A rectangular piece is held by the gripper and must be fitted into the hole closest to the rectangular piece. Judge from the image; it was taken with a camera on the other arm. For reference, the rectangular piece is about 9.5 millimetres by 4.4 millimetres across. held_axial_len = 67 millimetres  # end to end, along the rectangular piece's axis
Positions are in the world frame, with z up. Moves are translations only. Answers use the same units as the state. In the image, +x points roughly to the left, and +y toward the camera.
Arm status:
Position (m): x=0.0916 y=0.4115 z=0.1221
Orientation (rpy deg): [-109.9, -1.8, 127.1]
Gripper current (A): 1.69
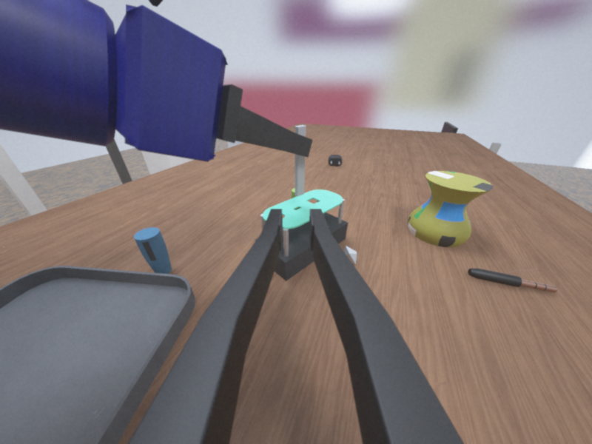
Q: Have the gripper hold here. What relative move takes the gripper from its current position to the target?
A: x=0.0000 y=0.0000 z=0.0000

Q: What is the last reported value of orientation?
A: [-109.9, -1.8, 127.1]
